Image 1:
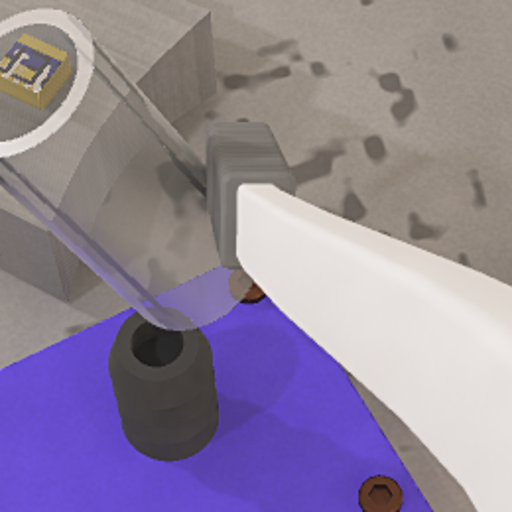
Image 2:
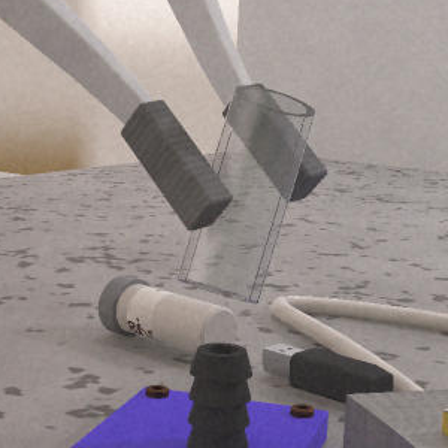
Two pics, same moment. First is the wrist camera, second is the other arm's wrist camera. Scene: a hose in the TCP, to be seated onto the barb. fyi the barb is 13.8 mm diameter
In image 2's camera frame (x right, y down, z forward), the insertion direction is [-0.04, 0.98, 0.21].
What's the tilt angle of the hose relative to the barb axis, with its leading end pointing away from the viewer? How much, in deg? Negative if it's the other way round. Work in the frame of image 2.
-17
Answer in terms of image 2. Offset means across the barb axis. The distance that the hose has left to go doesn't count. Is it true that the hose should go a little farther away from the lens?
Yes
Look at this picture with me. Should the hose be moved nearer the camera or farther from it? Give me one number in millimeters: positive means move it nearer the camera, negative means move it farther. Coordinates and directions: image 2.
-6.4 mm
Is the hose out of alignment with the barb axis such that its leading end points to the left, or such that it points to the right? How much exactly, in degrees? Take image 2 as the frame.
left, 14°
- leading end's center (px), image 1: (194, 264)
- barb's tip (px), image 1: (157, 342)
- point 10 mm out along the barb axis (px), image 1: (150, 305)
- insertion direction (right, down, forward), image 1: [0.10, 0.54, 0.83]
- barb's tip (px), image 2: (222, 349)
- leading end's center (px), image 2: (217, 291)
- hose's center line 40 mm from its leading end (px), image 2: (272, 111)
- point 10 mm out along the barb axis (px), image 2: (224, 304)
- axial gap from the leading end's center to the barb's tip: 14.4 mm
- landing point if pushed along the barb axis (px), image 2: (214, 357)
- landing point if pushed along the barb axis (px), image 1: (201, 319)
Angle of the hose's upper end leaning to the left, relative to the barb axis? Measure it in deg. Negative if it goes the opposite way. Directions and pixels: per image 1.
22
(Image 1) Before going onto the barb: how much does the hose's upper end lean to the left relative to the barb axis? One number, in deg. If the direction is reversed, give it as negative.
22
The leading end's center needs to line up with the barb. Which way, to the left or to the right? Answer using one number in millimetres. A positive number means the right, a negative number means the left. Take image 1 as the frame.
-6.1
